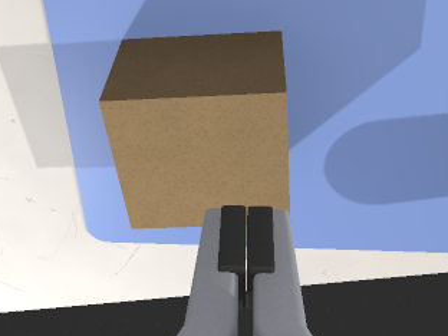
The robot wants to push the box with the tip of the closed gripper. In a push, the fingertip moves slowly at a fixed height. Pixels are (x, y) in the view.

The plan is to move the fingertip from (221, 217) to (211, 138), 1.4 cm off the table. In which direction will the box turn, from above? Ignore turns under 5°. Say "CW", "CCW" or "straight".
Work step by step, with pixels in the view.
In the view, it goes mostly up.
The center of mass is at (205, 130). Projected to the push's height, it's at (207, 115).
The push's line passes through the center of mass.
Pushing up, through the center of mass, slides it with almost no turn.
Answer: straight
